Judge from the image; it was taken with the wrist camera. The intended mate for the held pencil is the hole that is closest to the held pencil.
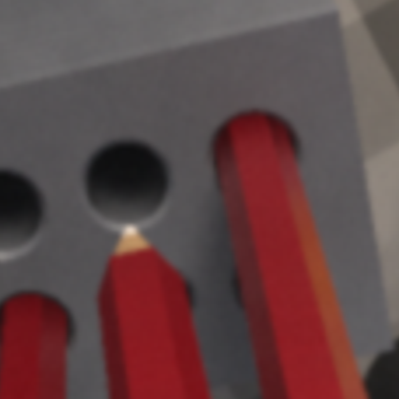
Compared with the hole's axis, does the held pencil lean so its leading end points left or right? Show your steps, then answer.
Leading end at (129, 231)
30 mm back along its center line: (146, 328)
If it were straight, that would be at (136, 337)
The difference has a component of 10.6 px right
At about 11.19 px/mm, that's 10.6 / 11.19 = 0.9 mm
Its rear end leans asin(0.9 / 30) = 2° that way, so its leading end points left
Final answer: left

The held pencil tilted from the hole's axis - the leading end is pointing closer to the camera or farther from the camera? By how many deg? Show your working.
Leading end at (129, 231)
30 mm back along its center line: (146, 328)
If it were straight, that would be at (136, 337)
The difference has a component of 8.6 px closer to the camera
At about 10.66 px/mm, that's 8.6 / 10.66 = 0.8 mm
Its rear end leans asin(0.8 / 30) = 2° that way, so its leading end points farther from the camera
Final answer: farther, 2 degrees

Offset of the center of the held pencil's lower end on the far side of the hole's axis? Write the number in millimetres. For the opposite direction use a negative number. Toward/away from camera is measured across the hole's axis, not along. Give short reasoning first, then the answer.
Leading end at (129, 231), hole at (126, 185)
Gap along the axis ≈ 20.8 mm
Pushed straight in, it lands at (125, 171)
Its miss has a component of 14.8 px closer to the camera
Scale that way ≈ 9.02 px/mm
Offset = 14.8 / 9.02 = 1.6 mm
Final answer: -1.6
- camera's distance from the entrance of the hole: 24.6 cm
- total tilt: 2 degrees
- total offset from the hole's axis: 1.6 mm
